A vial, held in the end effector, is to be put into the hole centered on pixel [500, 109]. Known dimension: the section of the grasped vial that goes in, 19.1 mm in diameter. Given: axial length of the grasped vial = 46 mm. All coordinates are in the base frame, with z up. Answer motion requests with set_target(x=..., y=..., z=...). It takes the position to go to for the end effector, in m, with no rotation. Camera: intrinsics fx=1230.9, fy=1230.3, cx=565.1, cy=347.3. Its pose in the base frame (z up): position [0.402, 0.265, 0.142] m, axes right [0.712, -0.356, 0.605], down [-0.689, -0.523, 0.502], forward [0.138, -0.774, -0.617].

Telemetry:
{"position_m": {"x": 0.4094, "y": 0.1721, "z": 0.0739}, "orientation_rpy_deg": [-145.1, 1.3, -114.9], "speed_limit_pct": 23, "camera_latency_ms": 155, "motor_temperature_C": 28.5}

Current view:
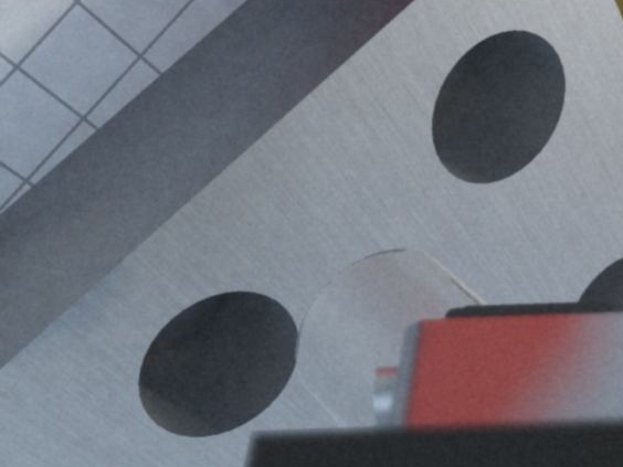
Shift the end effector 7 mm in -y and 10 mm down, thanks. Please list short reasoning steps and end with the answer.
Now at {"x": 0.4094, "y": 0.1721, "z": 0.0739}
Move by {"x": 0.0000, "y": -0.0070, "z": -0.0100}
x: 0.4094 + 0.0000 = 0.4094
y: 0.1721 - 0.0070 = 0.1651
z: 0.0739 - 0.0100 = 0.0639
=> set_target(x=0.4094, y=0.1651, z=0.0639)
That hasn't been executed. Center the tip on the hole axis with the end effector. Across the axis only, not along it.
set_target(x=0.4413, y=0.1602, z=0.0739)
